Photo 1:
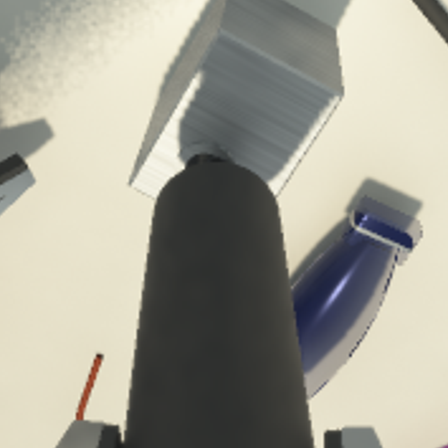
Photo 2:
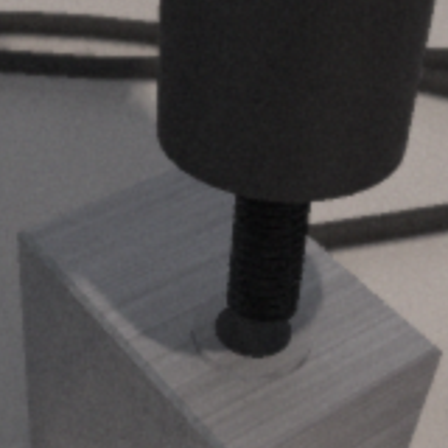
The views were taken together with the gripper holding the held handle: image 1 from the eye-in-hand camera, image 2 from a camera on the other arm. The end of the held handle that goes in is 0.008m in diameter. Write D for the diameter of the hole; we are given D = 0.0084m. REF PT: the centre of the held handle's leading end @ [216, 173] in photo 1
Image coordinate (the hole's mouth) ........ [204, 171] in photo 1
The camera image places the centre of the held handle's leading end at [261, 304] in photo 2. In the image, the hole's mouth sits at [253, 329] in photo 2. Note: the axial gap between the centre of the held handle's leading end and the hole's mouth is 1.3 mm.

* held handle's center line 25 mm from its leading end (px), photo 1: [216, 227]
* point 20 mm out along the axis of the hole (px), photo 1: [195, 218]
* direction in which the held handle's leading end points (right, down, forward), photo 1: [-0.08, -0.23, 0.97]
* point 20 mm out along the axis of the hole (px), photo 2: [276, 184]
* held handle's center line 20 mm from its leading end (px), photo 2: [279, 145]
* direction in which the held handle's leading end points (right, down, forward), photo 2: [-0.03, 0.75, 0.66]
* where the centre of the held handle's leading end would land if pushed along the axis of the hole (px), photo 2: [260, 313]
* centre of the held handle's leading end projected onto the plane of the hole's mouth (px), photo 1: [216, 170]

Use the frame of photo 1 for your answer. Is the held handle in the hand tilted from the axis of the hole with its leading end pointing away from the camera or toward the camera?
away

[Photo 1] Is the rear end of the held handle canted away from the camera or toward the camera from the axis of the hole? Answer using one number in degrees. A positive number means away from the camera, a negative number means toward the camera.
-5

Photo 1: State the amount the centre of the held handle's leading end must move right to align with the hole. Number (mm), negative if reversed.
-2.6

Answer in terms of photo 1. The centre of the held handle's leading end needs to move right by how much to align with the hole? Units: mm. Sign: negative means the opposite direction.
-2.6

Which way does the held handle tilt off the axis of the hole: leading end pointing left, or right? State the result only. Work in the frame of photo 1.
left

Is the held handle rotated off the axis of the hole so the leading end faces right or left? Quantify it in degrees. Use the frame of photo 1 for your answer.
left, 4 degrees

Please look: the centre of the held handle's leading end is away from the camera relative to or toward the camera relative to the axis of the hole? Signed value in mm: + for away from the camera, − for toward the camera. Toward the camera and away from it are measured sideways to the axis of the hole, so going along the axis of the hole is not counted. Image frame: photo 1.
-0.6

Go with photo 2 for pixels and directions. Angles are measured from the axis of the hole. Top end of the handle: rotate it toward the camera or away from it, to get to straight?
Toward
